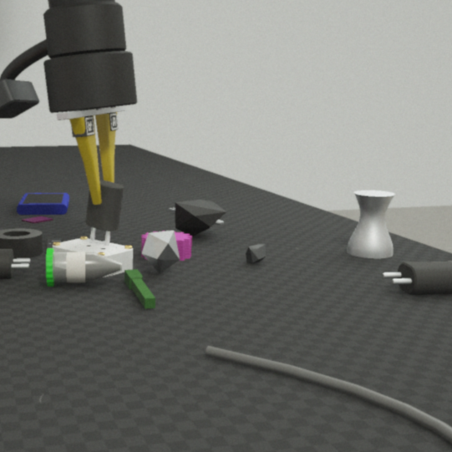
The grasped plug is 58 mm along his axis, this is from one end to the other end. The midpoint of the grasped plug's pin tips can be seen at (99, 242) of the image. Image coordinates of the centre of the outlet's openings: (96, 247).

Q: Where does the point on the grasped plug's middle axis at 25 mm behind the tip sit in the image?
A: (102, 217)

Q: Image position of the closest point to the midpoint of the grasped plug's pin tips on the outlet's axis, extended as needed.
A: (95, 245)

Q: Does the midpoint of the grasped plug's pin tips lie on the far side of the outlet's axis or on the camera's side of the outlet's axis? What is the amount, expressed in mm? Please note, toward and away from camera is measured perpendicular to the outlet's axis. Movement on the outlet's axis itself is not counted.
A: Hard to tell from this view: somewhere between 2 mm to the camera's side and 16 mm to the far side. A closer look or another angle would help.

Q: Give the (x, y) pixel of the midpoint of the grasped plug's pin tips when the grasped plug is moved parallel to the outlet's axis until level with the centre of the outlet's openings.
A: (99, 244)

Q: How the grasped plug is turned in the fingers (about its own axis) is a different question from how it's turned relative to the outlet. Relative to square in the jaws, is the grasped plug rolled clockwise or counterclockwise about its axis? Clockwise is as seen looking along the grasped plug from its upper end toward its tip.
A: Clockwise

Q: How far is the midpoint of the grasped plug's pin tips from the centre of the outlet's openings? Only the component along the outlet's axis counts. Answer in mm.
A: 1 mm

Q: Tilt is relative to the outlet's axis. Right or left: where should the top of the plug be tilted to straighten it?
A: left

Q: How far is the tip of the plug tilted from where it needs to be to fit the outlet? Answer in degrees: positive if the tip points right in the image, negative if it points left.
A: -7°

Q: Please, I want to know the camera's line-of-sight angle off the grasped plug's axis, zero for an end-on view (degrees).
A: 76
